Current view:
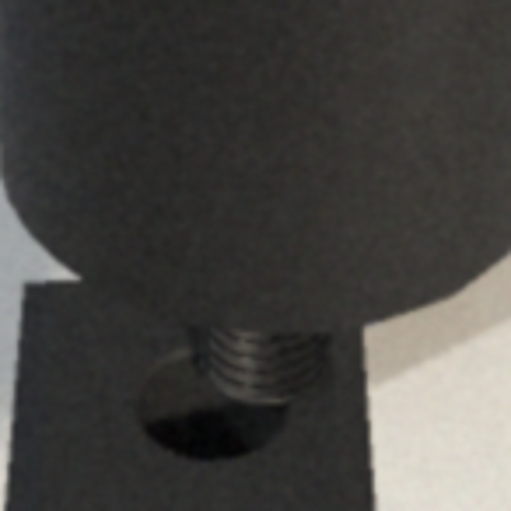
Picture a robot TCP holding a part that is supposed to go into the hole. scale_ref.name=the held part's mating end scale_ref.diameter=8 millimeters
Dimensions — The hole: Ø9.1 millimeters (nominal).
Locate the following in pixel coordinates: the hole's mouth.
(211, 401)

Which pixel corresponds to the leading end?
(262, 363)

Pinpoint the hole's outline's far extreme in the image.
(213, 349)

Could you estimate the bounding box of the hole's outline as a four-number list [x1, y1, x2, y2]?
[138, 349, 284, 456]

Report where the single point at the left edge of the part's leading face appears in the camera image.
(201, 361)

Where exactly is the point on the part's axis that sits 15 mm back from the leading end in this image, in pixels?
(270, 180)

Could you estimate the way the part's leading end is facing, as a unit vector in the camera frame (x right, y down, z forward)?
[-0.01, 0.66, 0.75]

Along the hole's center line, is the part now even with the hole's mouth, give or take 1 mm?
yes

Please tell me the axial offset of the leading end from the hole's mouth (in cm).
0.01

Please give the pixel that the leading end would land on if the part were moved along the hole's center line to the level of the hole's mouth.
(262, 364)

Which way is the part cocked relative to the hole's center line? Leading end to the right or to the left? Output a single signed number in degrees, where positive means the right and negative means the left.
0

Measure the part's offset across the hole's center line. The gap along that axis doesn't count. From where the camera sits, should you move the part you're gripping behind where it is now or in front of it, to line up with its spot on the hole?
In front

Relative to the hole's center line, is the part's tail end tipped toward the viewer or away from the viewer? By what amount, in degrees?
0°

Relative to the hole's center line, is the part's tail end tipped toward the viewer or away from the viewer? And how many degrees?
0°

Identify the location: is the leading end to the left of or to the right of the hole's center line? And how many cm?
0.31 cm right
